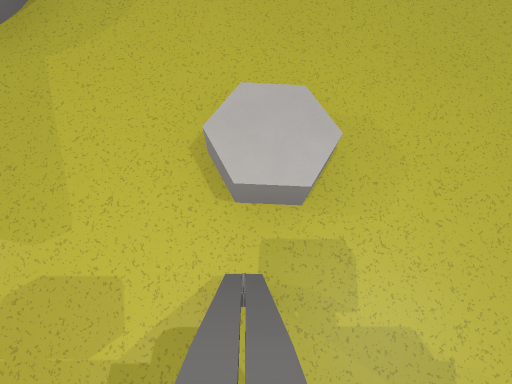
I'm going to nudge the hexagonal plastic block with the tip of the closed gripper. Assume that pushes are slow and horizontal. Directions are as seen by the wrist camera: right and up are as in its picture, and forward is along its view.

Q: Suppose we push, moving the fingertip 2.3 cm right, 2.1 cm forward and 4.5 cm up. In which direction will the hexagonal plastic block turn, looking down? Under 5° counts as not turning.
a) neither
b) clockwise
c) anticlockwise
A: c

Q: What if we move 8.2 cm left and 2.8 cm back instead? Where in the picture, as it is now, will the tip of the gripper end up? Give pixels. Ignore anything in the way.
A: (3, 304)

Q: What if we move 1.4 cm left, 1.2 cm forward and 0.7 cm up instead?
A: (215, 257)
